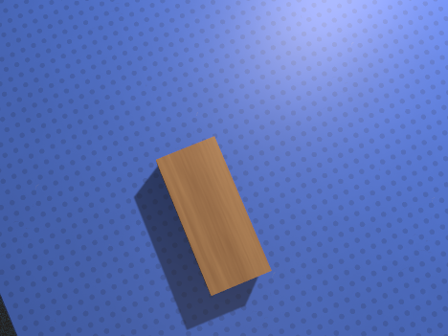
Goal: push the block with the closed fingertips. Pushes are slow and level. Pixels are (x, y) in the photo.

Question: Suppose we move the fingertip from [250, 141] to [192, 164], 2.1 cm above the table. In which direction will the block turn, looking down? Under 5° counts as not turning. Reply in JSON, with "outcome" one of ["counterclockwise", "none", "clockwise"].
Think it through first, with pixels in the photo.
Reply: In the photo, it goes mostly left.
The center of mass is at [211, 215].
The push's line passes above the center of mass.
Pushing left, above the center of mass, turns it counterclockwise.
Answer: {"outcome": "counterclockwise"}
